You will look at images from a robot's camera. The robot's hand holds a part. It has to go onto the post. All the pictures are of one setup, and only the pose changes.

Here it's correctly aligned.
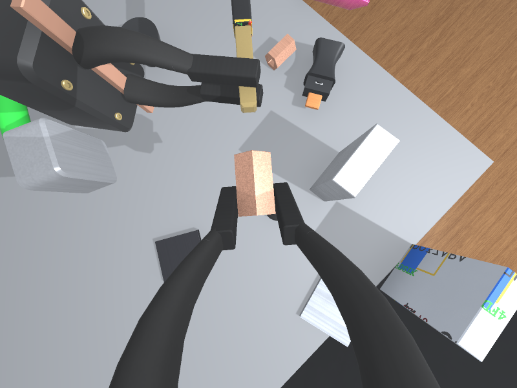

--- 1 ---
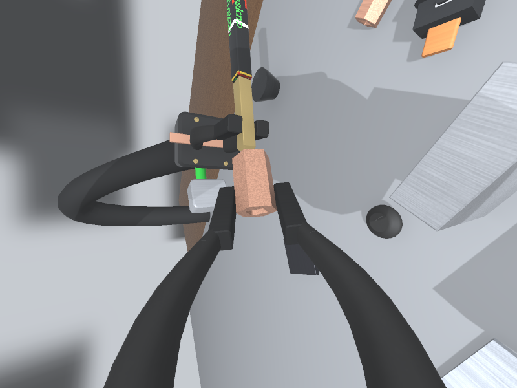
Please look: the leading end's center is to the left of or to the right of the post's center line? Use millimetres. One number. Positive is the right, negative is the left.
2.5

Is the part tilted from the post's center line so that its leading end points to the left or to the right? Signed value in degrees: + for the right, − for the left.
-2

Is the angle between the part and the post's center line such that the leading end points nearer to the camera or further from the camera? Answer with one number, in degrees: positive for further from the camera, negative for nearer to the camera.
16
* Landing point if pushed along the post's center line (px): [250, 143]

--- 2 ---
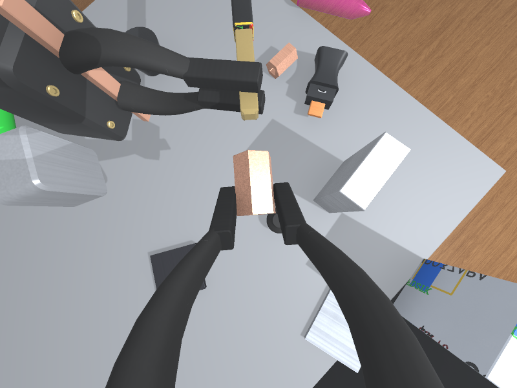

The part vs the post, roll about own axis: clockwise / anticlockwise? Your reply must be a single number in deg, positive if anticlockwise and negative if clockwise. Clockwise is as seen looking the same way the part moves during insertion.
11

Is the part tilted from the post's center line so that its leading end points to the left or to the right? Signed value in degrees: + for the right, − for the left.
0

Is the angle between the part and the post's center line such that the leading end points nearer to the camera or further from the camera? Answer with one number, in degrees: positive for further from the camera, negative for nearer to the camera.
0
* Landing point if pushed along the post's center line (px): [250, 125]

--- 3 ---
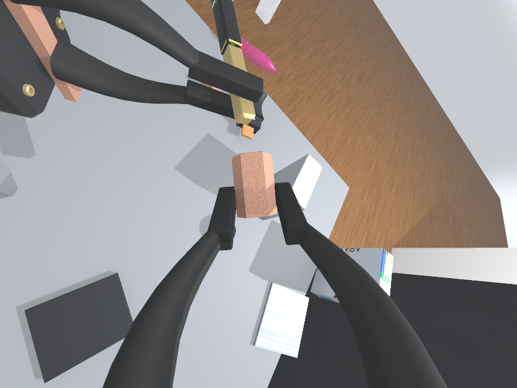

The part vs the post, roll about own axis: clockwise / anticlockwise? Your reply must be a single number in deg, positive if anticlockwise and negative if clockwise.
3

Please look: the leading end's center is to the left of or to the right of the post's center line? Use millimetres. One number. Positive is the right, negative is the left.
-0.7

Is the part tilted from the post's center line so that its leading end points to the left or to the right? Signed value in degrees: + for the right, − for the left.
6

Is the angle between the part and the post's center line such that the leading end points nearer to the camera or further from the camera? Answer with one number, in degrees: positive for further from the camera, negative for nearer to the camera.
-9
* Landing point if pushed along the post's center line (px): [244, 119]

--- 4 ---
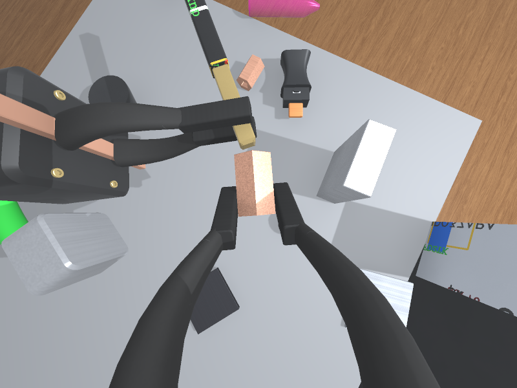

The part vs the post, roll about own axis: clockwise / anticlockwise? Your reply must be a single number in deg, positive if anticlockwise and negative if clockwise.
0

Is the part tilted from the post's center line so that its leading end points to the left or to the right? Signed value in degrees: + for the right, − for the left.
16

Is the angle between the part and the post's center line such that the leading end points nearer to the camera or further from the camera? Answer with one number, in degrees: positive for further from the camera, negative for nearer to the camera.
-2
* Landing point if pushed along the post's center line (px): [249, 147]
